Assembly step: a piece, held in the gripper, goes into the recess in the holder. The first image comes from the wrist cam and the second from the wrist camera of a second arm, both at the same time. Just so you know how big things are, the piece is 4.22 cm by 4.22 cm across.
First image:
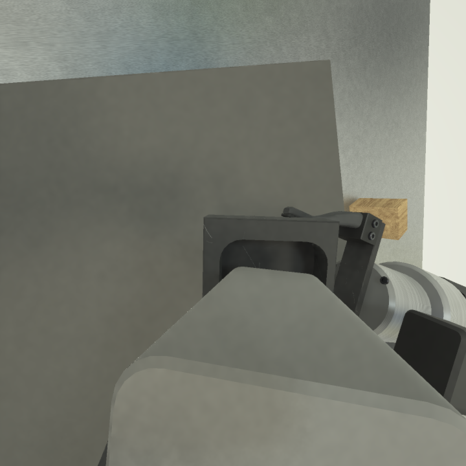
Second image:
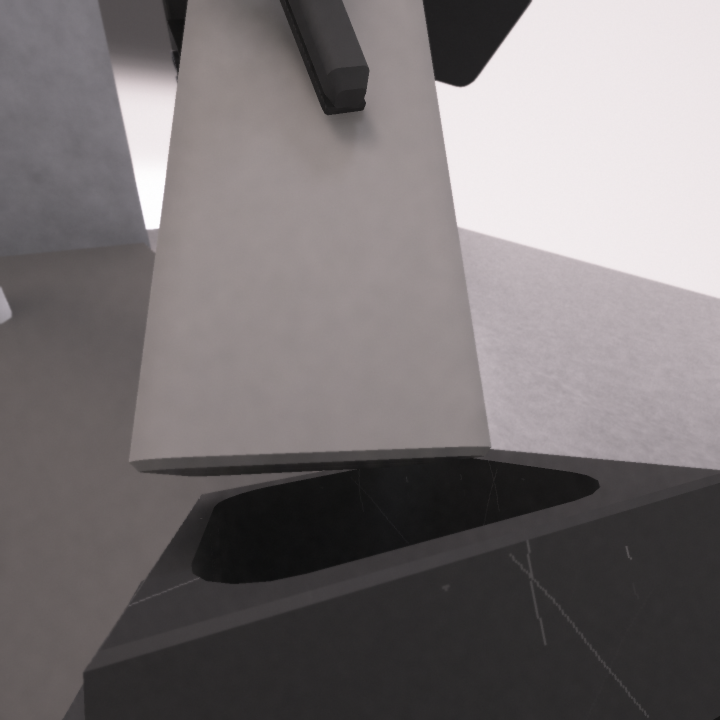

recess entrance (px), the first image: [271, 292]
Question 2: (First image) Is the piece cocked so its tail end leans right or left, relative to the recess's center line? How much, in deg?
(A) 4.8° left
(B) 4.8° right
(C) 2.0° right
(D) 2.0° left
A
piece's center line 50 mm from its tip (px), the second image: [309, 201]
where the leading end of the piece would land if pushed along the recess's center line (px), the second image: [317, 502]
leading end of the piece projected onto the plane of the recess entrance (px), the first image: [269, 311]
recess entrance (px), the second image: [374, 491]
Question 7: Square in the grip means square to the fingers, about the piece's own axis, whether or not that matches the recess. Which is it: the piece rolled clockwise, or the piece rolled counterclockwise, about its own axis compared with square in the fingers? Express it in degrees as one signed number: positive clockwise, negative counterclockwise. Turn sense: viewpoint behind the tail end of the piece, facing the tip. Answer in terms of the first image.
3.5
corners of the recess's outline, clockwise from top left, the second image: [218, 496], [438, 453], [643, 482], [172, 610]
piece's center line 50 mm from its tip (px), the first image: [270, 381]
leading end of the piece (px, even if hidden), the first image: [270, 316]
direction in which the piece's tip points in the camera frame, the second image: [0.05, 0.95, -0.30]
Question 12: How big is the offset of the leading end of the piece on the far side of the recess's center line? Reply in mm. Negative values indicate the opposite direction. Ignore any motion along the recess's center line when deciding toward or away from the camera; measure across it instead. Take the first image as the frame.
8.3
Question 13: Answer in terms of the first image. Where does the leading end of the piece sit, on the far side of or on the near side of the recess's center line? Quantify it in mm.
far side, 8.3 mm
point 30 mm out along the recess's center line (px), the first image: [283, 325]
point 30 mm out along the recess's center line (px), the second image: [347, 308]
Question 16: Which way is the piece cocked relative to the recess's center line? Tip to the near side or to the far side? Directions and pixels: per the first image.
far side
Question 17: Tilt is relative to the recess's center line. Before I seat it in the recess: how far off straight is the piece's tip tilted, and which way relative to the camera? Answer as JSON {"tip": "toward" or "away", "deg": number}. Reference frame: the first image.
{"tip": "away", "deg": 9.9}
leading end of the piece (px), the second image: [313, 468]
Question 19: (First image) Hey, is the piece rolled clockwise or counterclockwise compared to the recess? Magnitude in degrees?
clockwise, 2.6°
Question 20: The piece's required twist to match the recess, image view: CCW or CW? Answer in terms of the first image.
CCW
